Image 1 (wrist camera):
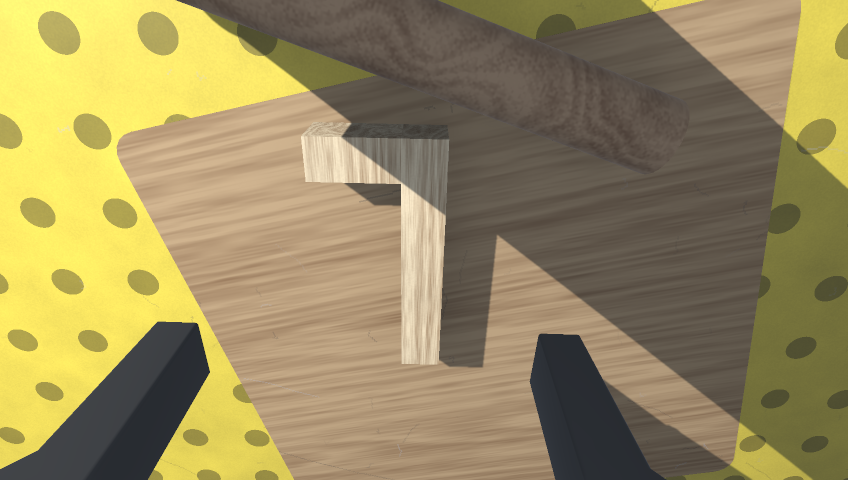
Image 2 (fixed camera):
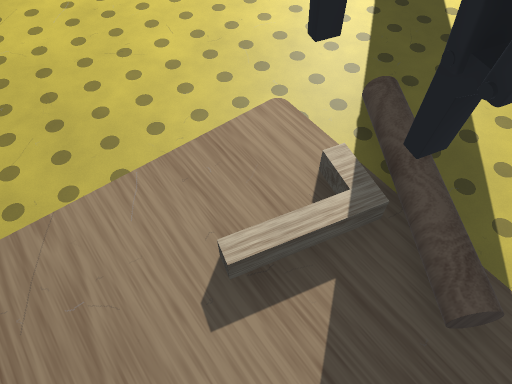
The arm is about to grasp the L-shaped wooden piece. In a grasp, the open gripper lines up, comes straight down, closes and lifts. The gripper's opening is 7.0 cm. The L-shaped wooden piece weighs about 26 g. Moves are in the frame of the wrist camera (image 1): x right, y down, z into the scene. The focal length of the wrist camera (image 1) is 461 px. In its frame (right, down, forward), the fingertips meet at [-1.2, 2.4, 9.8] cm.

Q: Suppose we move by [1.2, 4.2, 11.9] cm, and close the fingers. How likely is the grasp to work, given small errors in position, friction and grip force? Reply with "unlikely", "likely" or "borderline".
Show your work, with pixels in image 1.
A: Open fingertips: [349, 378] and [498, 382]
Their height above the table: 1.4 cm
Way in: clear.
Between the pads: nothing. They close 0.8 cm to the side of it.
Answer: unlikely

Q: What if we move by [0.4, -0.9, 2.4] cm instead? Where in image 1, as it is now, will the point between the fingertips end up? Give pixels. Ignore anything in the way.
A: [395, 296]

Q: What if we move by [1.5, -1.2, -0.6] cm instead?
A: [441, 300]
